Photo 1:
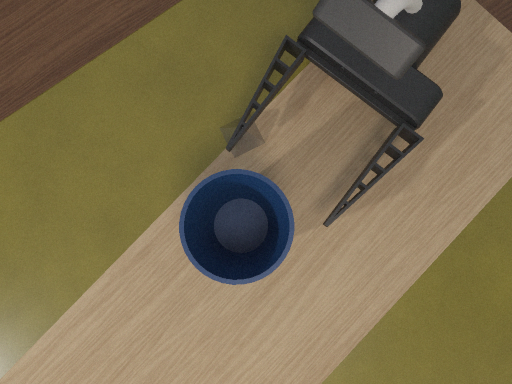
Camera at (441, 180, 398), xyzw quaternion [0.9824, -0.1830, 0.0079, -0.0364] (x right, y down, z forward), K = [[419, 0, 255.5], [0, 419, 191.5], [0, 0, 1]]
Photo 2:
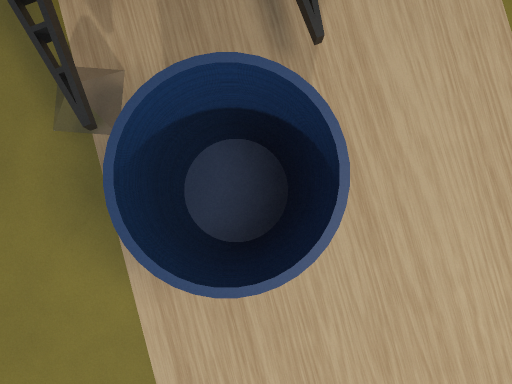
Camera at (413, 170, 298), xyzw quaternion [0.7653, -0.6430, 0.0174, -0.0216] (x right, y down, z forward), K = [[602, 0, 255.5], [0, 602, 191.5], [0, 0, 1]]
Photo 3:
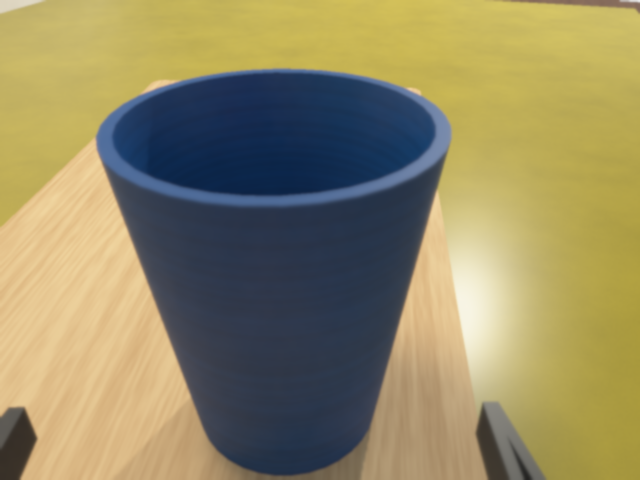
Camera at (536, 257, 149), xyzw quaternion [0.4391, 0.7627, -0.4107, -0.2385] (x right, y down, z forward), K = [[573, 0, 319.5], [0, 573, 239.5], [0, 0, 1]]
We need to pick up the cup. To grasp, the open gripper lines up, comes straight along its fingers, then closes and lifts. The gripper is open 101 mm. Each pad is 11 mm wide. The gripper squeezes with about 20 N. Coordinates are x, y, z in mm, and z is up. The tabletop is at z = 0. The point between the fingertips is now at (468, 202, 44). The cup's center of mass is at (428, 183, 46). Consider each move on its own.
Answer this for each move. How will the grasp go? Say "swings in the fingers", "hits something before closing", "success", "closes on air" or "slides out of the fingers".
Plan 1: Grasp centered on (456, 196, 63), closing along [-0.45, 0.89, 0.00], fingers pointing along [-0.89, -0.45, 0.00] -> slides out of the fingers
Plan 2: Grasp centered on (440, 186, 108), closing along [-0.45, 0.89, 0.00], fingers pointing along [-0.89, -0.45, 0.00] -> closes on air
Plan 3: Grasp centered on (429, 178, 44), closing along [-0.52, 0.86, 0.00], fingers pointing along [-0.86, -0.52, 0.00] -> success
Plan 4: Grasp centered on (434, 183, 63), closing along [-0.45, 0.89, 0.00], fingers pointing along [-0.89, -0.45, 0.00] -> success
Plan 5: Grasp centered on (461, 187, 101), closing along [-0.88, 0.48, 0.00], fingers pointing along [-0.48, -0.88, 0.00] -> hits something before closing
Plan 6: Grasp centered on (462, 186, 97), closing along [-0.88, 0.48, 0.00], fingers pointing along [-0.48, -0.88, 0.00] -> hits something before closing
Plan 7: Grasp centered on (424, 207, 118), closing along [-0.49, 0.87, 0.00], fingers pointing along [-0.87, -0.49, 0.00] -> closes on air
